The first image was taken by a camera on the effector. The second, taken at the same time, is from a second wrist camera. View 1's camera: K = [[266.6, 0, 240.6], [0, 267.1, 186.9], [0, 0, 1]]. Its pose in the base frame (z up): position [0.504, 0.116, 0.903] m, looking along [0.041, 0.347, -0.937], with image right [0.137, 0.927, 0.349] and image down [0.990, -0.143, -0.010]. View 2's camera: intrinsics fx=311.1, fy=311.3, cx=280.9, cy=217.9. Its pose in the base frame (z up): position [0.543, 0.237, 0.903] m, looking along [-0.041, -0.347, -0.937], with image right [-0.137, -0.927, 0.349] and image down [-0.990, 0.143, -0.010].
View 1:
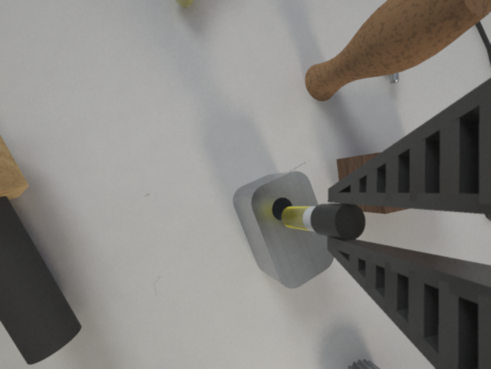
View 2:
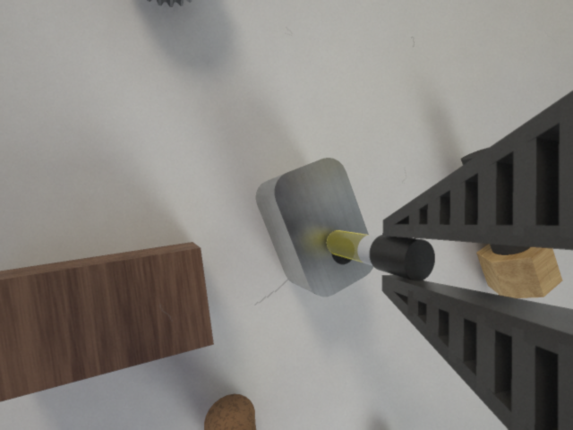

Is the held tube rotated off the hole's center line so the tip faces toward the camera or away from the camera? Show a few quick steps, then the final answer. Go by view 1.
If it were straight, the held tube would be seen about 31° from end-on
It's seen about 27° from end-on
Its tail end leans 31 - 27 = 4° toward the camera, so its tip points away from the camera
So: away
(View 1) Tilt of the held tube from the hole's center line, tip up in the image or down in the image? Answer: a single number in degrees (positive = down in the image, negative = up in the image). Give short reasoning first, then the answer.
Tip at (290, 217)
30 mm back along its center line: (330, 219)
If it were straight, that would be at (334, 225)
The difference has a component of 4.4 px up in the image
At about 2.88 px/mm, that's 4.4 / 2.88 = 1.5 mm
Its tail end leans asin(1.5 / 30) = 3° that way, so its tip points down in the image
So: 3
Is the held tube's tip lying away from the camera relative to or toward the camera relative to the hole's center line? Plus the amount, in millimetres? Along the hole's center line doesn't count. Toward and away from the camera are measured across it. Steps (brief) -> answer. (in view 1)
View 1: tip at (290, 217), hole at (282, 209)
View 2: tip at (335, 242), hole at (343, 251)
Let g be the gap along the axis, d the offset away from view 1's camera, and s the offset downward in view 1
s ≈ 3.0 mm
In view 1 it looks 3.8 mm out along the axis: 0.49 g + 0.87 d - 0.02 s = 3.8
In view 2 it looks -3.3 mm out along the axis: 0.53 g - 0.85 d - 0.01 s = -3.3
Solving: g = 0.5 mm, d = 4.2 mm
So: away, 4.2 mm
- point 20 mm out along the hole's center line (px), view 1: (308, 212)
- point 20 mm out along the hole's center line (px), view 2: (375, 256)
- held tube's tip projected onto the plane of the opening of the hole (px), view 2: (335, 242)
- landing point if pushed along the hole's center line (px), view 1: (289, 216)
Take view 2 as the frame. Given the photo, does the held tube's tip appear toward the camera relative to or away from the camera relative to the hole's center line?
toward
